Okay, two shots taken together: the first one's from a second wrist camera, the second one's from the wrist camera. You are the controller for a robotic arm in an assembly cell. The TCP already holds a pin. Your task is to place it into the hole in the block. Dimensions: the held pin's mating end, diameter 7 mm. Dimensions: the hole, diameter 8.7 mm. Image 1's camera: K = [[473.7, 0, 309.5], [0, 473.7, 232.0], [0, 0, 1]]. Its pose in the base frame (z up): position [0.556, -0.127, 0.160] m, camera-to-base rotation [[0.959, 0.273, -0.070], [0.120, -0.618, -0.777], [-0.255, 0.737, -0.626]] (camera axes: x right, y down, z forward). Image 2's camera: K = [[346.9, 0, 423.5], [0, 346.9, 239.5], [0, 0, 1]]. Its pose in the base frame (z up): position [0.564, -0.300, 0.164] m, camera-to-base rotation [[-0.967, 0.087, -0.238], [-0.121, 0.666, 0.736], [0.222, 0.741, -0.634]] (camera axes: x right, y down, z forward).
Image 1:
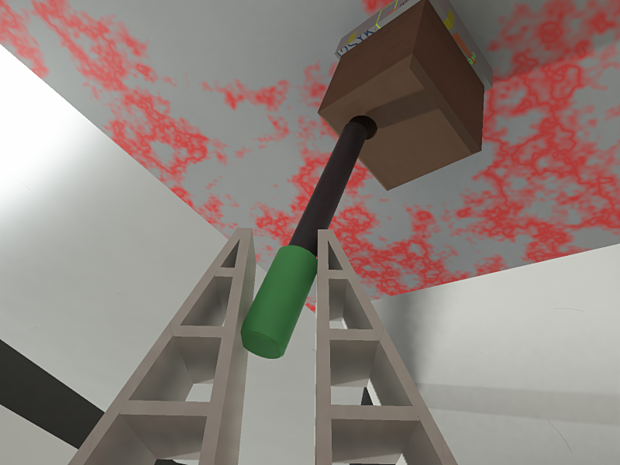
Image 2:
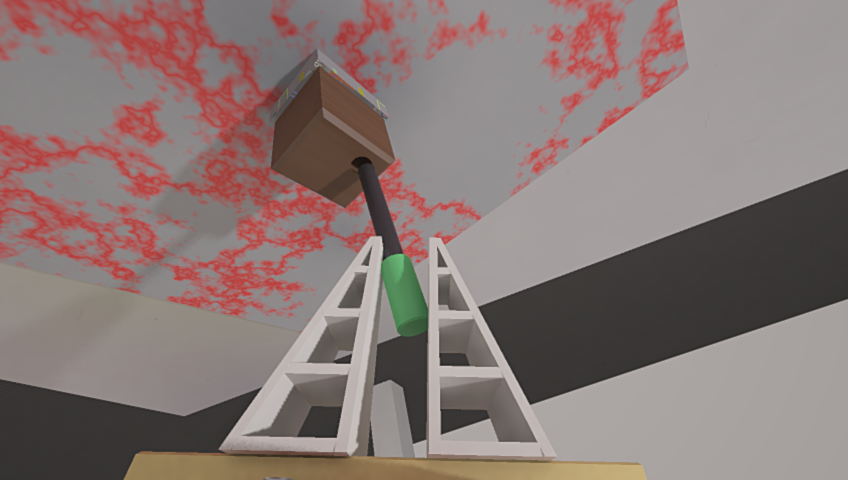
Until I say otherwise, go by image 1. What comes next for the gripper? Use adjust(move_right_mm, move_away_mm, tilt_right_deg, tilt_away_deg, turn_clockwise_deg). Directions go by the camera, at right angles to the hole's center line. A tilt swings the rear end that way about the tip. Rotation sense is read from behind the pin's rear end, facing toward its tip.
adjust(1.7, 0.2, 4, -1, 0)

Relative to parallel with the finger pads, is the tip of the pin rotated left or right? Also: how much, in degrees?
right, 18°
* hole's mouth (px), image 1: x=362, y=127
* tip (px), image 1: x=355, y=132
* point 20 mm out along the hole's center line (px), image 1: x=348, y=173
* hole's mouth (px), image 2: x=361, y=165
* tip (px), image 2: x=366, y=170
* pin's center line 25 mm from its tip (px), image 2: x=379, y=213
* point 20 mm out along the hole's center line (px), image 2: x=367, y=198
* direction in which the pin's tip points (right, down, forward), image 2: [-0.29, -0.73, 0.62]
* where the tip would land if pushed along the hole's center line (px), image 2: x=365, y=165
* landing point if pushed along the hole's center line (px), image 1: x=357, y=125

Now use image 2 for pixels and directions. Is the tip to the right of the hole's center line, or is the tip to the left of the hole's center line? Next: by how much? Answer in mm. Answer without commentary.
right, 2 mm
